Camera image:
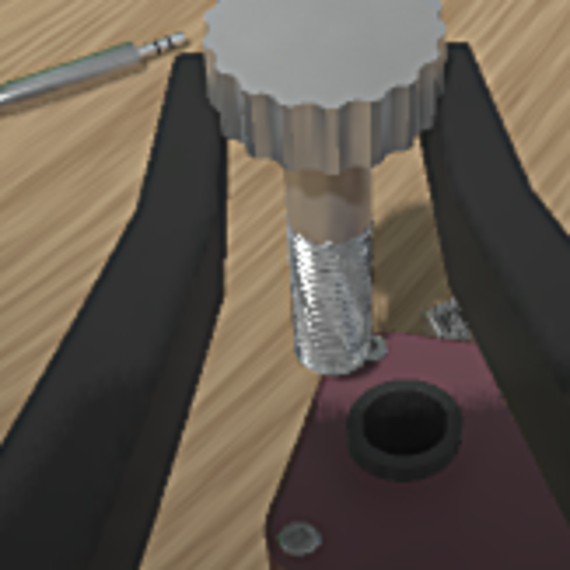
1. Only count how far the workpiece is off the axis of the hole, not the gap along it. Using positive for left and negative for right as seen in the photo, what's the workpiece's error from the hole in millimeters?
+9.4 mm

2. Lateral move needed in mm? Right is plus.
9.4 mm

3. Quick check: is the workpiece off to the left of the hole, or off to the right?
It's off to the left.

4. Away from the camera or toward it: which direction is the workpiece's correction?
Toward the camera.
